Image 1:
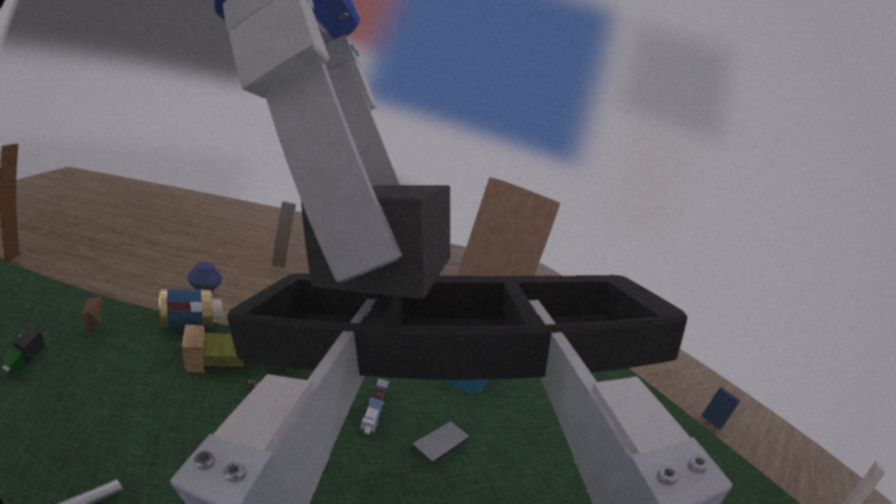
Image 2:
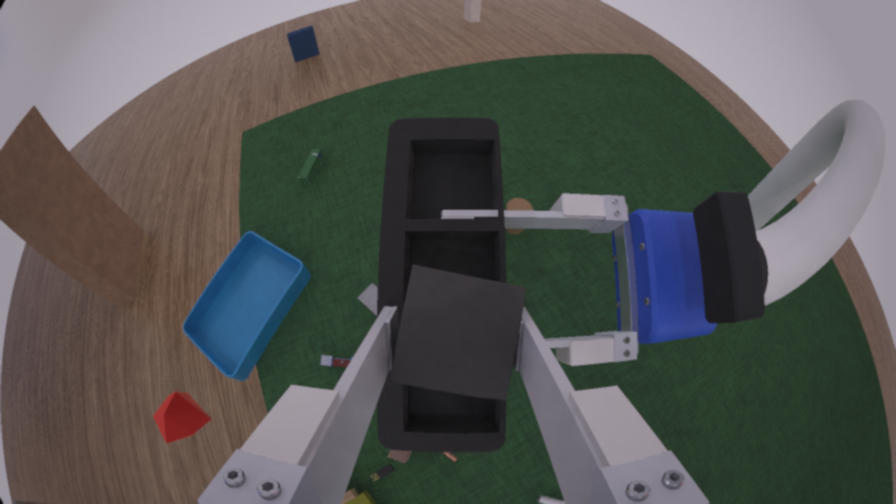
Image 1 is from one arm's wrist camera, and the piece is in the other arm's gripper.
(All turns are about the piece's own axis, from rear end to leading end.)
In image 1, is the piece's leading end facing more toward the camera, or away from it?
Away
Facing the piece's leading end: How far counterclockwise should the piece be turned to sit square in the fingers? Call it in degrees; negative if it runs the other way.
-11
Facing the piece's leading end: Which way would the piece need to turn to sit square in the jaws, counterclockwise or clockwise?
Clockwise
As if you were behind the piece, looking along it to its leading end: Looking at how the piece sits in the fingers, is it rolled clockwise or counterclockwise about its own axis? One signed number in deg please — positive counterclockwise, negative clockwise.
-11
